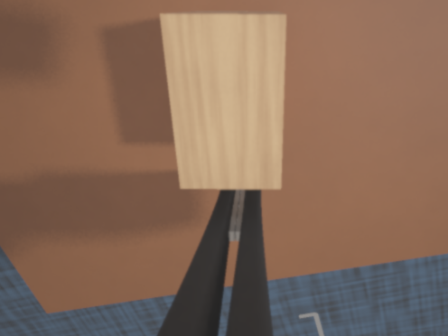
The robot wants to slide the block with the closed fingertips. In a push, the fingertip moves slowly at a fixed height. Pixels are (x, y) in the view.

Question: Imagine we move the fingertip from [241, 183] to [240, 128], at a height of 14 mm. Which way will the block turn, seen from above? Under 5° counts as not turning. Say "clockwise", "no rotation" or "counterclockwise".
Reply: no rotation
